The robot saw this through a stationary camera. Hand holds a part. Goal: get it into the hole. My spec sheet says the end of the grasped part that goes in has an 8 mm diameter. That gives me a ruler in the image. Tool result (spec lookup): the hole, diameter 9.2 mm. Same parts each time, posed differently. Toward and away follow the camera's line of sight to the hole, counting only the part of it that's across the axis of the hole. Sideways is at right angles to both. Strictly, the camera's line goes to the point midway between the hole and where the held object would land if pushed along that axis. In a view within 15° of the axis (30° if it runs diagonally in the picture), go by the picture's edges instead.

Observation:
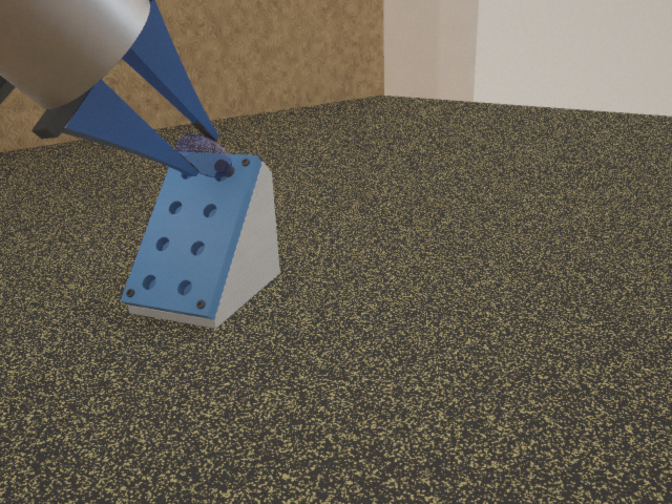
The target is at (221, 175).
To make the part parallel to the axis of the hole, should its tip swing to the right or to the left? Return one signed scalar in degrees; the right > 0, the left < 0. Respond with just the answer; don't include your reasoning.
-10
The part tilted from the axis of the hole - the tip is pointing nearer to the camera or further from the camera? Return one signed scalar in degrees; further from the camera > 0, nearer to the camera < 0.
5
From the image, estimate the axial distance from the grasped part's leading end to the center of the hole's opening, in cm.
0.21

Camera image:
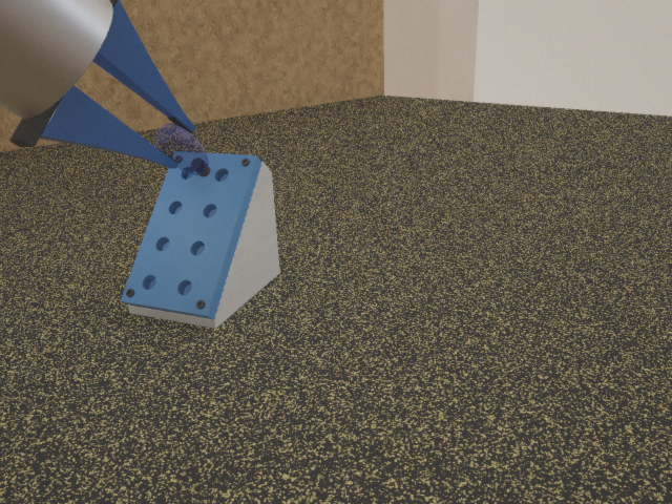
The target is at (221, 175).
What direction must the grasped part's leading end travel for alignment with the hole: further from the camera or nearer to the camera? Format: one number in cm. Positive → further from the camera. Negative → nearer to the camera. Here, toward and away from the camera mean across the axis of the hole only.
-1.10
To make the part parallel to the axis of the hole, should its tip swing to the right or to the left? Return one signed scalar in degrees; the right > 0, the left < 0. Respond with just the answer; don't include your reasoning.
0
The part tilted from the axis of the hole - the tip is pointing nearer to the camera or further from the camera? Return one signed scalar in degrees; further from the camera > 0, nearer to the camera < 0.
0
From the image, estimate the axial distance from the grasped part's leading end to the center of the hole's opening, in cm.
0.02

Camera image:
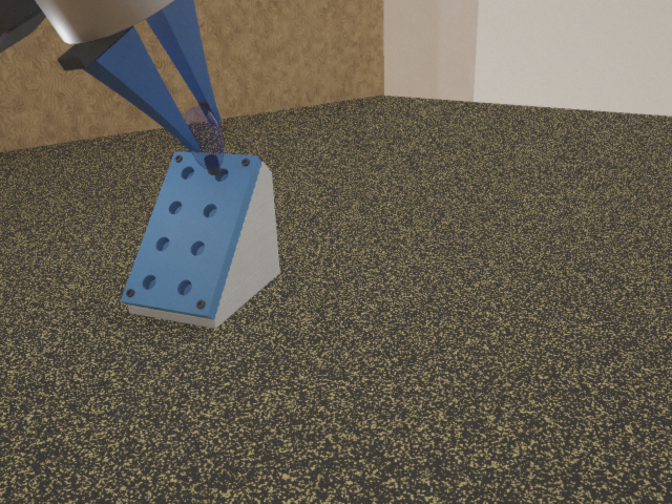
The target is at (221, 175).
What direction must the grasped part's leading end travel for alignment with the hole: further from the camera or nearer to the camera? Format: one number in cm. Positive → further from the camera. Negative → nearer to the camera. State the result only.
-0.25
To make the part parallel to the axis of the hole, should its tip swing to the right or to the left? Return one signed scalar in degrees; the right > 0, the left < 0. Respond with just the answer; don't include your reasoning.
20
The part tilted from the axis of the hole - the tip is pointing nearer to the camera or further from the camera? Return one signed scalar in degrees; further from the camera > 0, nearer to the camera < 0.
-3
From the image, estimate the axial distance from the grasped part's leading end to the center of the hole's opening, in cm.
0.40

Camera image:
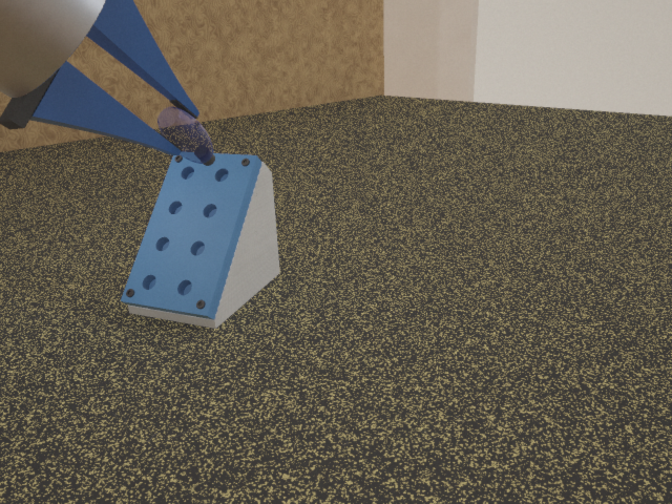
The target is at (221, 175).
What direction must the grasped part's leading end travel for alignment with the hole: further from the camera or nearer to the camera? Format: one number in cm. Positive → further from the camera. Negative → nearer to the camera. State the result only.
0.16
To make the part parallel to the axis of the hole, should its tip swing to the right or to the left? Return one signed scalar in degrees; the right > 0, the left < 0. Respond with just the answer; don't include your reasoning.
0
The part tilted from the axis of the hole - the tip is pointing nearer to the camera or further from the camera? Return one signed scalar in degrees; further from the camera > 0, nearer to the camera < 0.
0
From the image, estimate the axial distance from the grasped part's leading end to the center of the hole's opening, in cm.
1.79

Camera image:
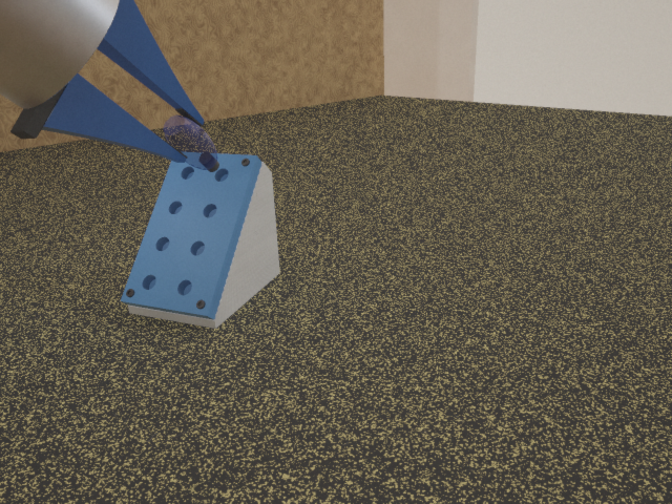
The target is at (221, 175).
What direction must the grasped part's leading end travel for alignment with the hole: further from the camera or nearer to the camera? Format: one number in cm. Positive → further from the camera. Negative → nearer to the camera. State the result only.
0.00
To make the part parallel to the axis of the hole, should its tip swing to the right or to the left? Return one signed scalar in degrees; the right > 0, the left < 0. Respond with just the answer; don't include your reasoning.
0
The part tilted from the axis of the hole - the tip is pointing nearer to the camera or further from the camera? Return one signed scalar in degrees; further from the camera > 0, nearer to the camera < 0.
0
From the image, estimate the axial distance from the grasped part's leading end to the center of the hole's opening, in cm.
1.01
